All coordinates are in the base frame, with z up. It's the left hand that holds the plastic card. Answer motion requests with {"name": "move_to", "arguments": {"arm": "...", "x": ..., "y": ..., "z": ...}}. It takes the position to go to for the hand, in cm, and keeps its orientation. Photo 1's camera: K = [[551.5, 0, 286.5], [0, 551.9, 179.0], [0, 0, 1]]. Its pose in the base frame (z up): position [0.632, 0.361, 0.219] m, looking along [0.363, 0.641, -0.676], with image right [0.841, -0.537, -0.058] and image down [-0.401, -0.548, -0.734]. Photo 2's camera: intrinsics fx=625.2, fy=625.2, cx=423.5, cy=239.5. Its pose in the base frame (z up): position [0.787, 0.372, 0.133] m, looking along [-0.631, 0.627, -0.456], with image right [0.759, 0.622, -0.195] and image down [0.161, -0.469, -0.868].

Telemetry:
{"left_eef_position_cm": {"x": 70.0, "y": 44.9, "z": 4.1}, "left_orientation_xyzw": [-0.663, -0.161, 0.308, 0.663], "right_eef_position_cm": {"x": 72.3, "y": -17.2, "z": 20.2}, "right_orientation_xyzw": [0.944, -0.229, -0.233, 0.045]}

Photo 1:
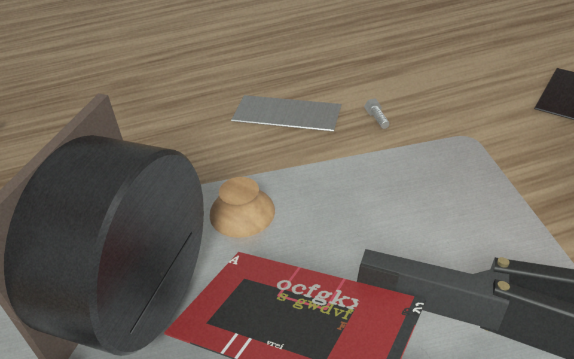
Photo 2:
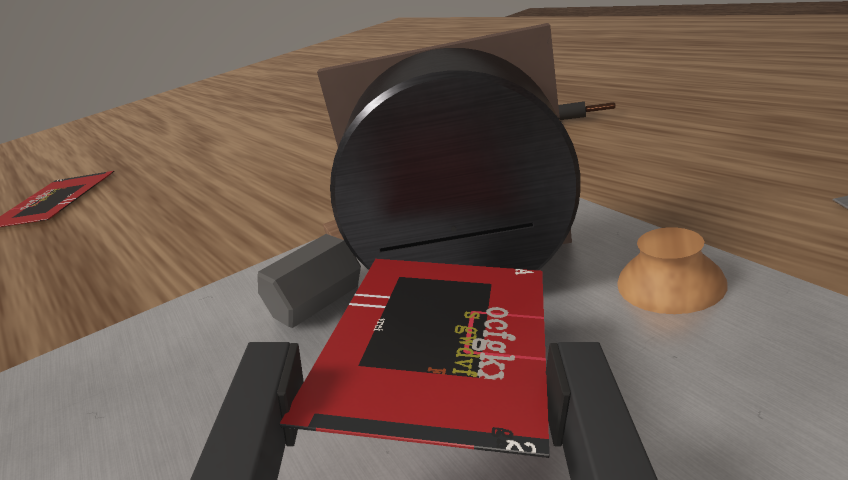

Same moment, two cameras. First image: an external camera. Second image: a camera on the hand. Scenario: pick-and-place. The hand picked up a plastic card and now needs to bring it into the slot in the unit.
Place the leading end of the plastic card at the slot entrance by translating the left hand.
{"name": "move_to", "arguments": {"arm": "left", "x": 68.8, "y": 46.4, "z": 4.1}}
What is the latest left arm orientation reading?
[-0.663, -0.161, 0.308, 0.663]
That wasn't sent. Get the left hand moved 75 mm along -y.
{"name": "move_to", "arguments": {"arm": "left", "x": 70.0, "y": 37.4, "z": 4.1}}
